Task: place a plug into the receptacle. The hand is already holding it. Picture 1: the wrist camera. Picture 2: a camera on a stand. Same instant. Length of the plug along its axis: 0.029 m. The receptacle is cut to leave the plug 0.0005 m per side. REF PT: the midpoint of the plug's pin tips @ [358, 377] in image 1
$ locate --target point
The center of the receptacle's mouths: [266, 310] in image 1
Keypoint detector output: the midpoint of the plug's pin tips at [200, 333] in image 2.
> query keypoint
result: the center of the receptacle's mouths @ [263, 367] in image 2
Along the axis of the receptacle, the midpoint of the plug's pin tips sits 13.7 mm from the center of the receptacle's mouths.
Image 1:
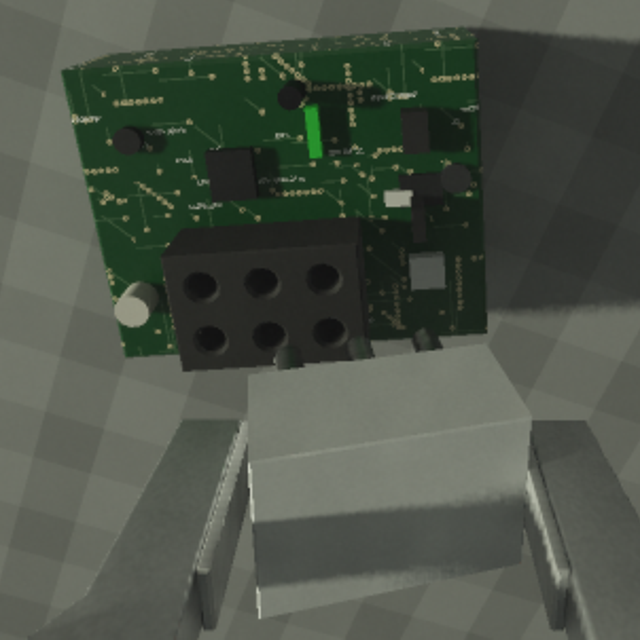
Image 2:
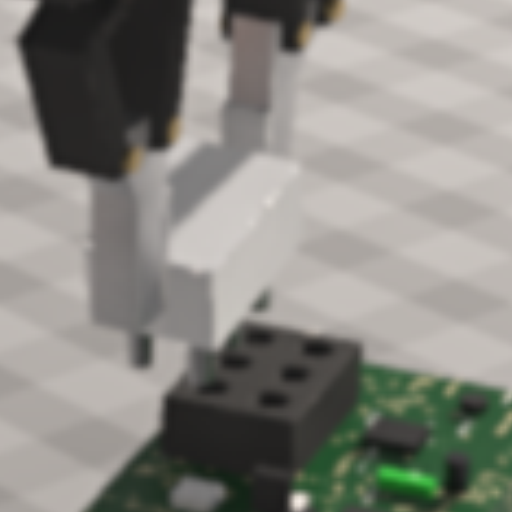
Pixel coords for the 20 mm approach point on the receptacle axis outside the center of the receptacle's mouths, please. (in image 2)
[268, 271]
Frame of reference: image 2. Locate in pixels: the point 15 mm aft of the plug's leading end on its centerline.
[196, 267]
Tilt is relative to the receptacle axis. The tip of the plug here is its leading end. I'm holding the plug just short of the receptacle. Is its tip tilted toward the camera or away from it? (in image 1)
Away from the camera.
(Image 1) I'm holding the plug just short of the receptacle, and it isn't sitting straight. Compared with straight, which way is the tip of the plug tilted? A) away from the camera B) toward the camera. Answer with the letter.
A
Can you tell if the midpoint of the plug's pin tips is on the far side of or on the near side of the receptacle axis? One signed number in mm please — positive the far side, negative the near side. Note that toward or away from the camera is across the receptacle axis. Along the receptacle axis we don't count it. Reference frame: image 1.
+1.2
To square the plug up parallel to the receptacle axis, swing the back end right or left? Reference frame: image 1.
left
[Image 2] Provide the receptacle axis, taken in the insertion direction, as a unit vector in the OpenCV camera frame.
[0.01, 0.89, 0.46]
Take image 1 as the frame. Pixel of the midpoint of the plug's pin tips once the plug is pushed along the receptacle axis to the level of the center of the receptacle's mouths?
[361, 332]
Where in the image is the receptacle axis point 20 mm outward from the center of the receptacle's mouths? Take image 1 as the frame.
[244, 377]
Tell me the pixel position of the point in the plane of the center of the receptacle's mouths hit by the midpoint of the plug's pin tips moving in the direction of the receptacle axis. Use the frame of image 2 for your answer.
[197, 399]
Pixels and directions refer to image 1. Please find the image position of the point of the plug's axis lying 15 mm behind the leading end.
[375, 439]
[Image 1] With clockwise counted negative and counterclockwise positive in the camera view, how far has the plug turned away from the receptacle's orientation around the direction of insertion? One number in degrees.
-4°
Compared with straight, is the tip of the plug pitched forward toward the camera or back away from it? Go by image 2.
The tip is pitched back away from the camera.
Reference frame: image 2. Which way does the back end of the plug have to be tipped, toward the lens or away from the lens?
Away from the lens
